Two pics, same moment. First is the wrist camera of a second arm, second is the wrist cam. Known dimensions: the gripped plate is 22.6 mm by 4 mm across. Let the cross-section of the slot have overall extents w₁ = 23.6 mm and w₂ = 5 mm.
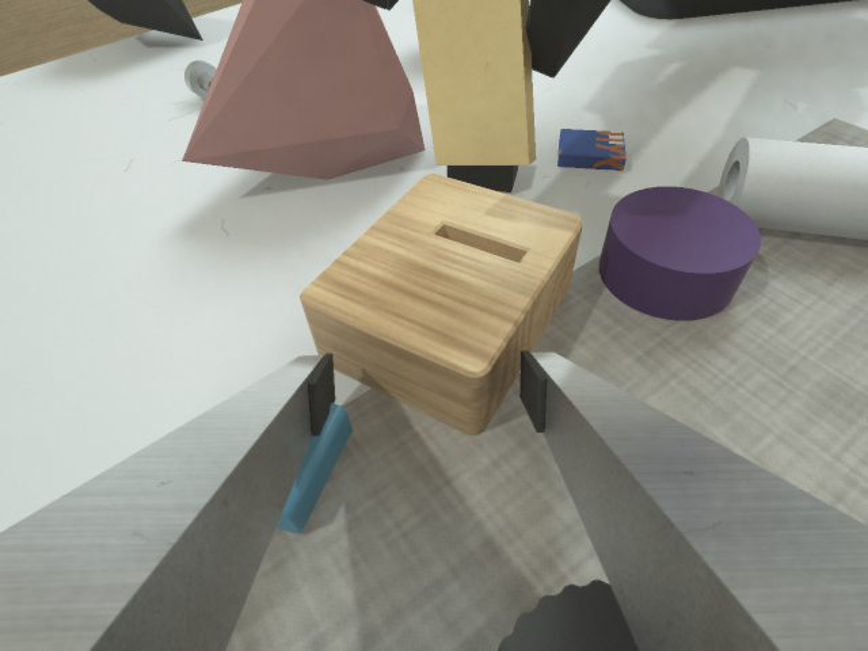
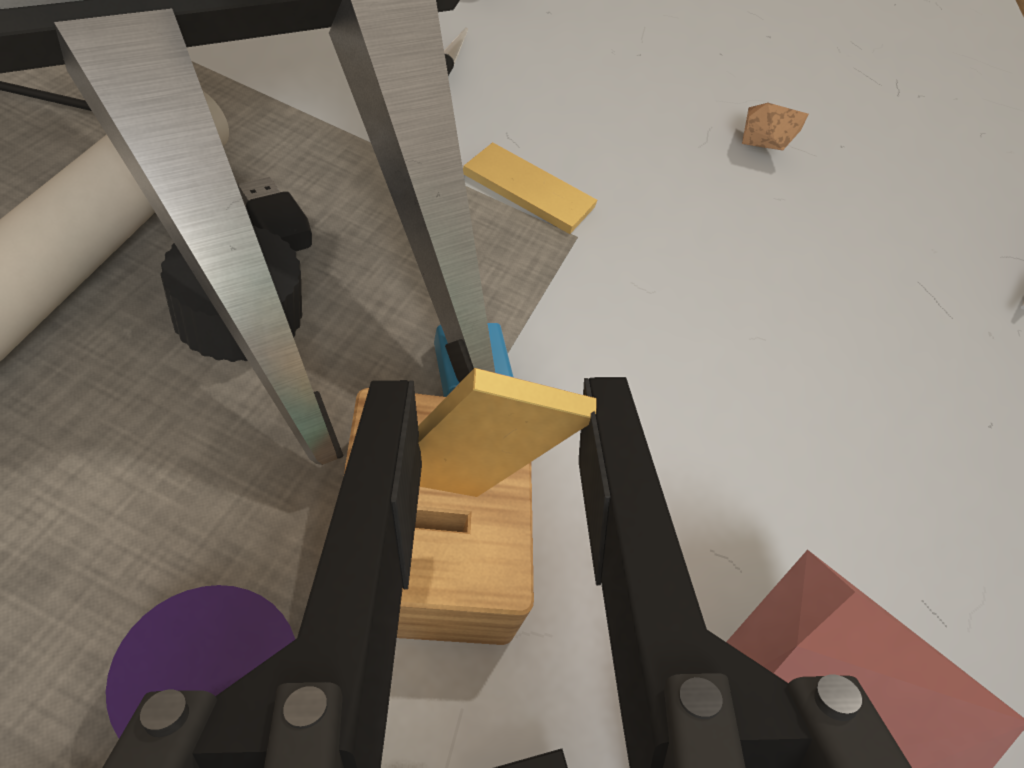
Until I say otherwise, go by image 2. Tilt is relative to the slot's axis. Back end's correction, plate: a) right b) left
b

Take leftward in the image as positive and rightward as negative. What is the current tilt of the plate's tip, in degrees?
15°

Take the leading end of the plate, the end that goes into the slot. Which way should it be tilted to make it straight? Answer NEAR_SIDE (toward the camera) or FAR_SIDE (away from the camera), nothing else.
NEAR_SIDE

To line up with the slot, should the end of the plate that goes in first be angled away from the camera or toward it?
toward

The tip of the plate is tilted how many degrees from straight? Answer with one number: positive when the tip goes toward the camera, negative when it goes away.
-10°

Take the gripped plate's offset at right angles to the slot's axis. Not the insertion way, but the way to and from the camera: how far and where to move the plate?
1.1 mm farther from the camera
